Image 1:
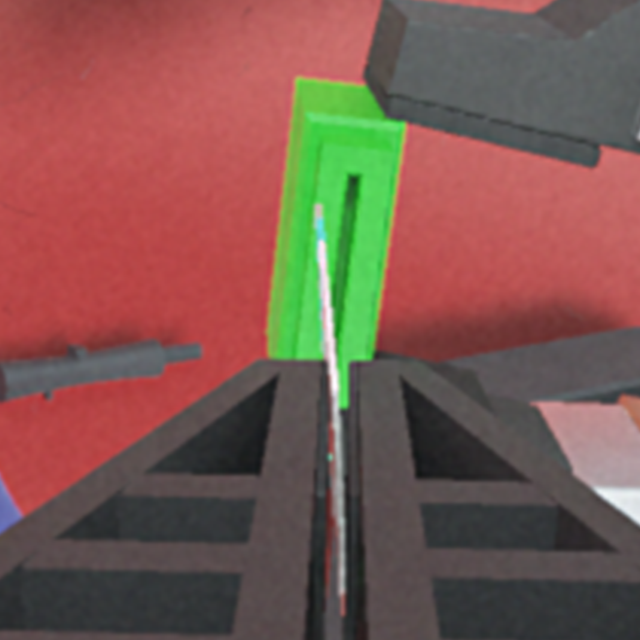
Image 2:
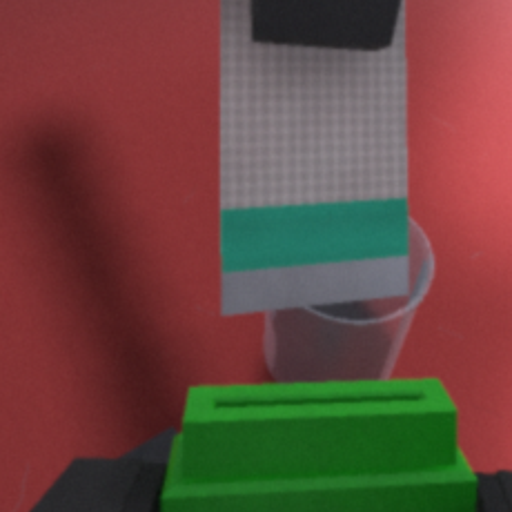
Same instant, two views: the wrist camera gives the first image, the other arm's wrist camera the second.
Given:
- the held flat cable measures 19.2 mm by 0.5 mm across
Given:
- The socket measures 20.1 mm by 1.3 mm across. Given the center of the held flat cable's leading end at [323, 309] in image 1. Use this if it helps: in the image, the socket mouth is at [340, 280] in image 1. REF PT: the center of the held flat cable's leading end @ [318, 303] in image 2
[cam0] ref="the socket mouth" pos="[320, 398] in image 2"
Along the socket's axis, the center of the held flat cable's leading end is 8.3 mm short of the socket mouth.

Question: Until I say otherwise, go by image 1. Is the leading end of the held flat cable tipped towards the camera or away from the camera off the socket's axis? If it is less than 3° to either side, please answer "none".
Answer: none

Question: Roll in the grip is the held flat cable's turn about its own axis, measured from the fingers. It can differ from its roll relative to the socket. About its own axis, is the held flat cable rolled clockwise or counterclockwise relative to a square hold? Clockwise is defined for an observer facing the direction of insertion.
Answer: counterclockwise

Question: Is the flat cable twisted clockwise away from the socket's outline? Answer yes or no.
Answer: No

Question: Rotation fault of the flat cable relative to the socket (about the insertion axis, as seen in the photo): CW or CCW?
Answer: CCW

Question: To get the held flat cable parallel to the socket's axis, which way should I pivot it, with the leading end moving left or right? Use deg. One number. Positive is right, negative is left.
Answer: -2

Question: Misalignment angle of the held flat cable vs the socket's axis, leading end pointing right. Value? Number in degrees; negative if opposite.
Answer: 2
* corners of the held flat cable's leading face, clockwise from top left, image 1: [315, 207], [321, 207], [330, 405], [325, 406]
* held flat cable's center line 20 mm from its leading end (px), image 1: [331, 405]
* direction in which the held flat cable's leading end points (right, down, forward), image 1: [-0.05, -0.41, 0.91]
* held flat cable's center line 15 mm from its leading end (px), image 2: [317, 152]
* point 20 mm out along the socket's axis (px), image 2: [326, 190]
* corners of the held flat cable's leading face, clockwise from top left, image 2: [224, 313], [404, 293], [406, 295], [225, 315]
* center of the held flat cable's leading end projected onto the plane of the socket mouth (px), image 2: [316, 387]
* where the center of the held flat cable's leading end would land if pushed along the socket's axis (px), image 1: [317, 280]

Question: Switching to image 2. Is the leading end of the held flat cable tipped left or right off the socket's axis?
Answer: right

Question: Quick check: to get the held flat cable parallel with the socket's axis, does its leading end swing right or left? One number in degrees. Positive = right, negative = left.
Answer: -2

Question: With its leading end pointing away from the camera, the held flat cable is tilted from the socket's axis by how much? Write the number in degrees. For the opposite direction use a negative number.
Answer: -1

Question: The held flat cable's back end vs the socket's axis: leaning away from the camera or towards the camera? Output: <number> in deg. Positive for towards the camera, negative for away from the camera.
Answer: -1
